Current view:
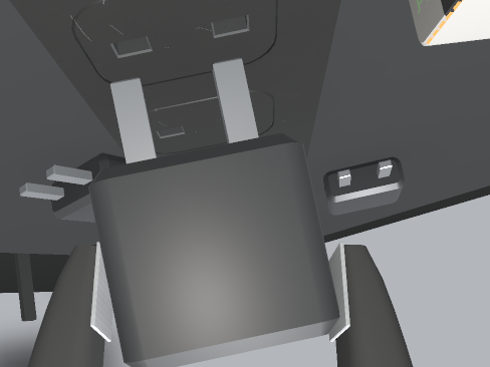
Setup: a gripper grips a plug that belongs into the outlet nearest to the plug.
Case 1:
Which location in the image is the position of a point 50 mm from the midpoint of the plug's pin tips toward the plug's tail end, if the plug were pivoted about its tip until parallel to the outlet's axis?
[214, 301]
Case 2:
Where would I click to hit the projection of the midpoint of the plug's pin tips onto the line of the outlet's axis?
[187, 72]
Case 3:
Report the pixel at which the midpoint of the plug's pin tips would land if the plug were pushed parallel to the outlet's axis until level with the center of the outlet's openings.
[170, 37]
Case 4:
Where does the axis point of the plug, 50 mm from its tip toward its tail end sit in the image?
[224, 300]
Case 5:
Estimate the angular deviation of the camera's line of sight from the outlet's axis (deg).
57°
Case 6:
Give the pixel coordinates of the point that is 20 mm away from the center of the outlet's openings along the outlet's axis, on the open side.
[195, 122]
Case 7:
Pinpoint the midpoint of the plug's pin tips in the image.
[176, 72]
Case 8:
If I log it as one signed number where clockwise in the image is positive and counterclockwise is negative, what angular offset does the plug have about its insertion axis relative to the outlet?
5°
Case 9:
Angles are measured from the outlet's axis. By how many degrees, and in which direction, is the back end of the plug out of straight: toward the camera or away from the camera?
7°, away from the camera
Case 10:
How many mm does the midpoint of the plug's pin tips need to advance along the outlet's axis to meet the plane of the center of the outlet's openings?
8 mm
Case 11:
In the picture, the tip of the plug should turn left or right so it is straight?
right
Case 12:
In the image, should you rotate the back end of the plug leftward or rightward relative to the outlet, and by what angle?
Leftward, 2°
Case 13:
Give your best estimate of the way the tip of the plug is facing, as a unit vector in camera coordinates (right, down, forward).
[-0.20, -0.98, 0.03]
